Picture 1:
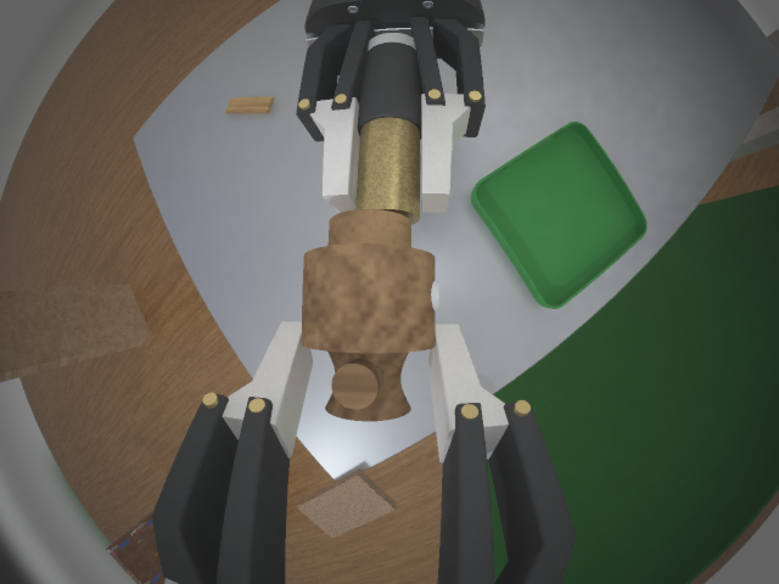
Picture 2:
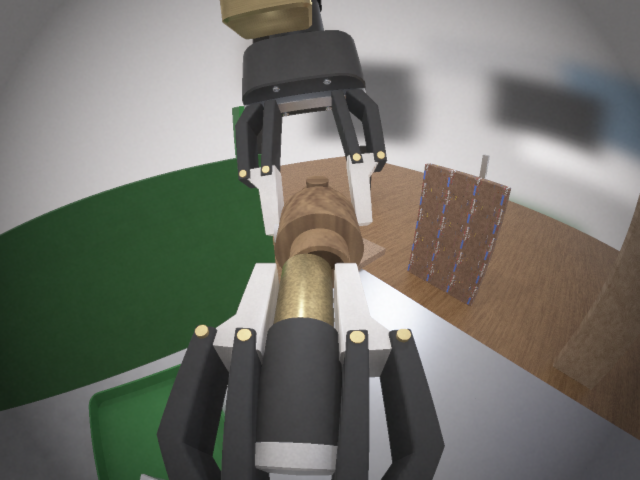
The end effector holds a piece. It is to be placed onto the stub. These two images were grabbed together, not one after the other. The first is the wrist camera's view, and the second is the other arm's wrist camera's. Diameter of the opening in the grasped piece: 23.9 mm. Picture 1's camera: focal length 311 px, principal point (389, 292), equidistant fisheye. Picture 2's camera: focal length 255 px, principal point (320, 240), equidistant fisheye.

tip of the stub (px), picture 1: (387, 218)
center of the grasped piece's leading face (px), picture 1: (370, 222)
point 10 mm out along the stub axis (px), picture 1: (386, 245)
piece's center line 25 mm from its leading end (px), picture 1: (368, 291)
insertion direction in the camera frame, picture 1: [0.03, -1.00, 0.04]
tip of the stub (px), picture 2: (306, 273)
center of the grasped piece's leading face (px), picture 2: (319, 270)
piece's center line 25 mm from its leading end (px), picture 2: (318, 239)
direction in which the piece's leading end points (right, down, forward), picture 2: [0.02, 0.59, -0.81]
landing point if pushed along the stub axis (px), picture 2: (319, 272)
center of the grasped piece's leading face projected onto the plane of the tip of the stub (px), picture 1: (370, 218)

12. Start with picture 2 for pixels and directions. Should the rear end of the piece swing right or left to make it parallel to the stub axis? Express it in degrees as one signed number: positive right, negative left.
1

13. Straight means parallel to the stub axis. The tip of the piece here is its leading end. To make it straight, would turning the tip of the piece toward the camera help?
Yes
